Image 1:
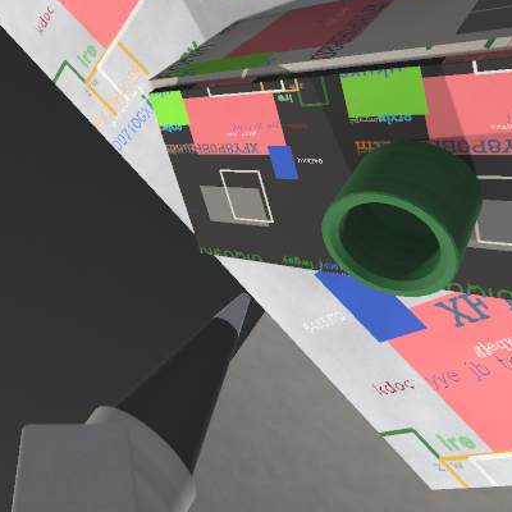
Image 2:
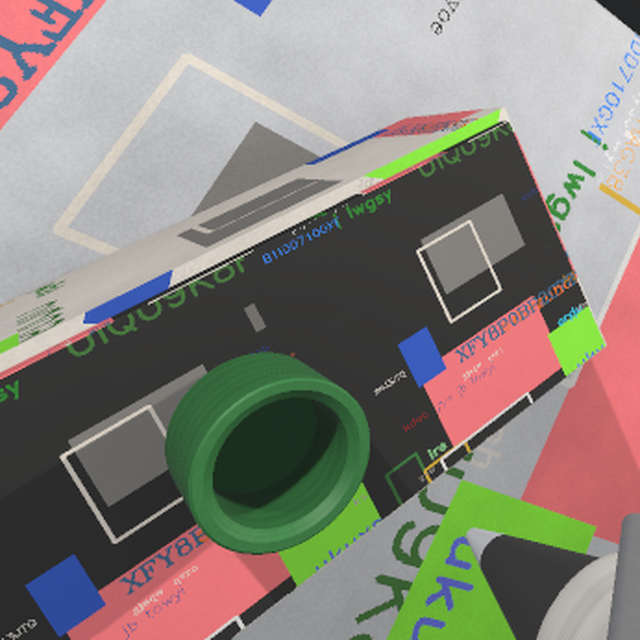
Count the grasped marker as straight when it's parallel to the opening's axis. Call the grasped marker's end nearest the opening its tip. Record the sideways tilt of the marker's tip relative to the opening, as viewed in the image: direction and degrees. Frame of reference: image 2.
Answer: Right, 2°
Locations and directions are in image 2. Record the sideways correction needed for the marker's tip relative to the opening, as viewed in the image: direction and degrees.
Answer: Left, 2°
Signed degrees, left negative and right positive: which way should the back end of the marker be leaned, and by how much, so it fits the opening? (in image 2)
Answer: +2°
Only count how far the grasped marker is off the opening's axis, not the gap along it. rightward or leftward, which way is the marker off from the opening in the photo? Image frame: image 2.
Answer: rightward
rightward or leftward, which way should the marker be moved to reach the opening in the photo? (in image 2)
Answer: leftward
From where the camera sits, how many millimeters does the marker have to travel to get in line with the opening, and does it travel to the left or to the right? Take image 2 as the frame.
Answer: 16.2 mm, to the left
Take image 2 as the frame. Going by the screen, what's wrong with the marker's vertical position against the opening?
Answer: It's low
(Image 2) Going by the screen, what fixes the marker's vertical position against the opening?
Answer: Bring it higher
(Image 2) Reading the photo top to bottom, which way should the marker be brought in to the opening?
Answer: Toward the top
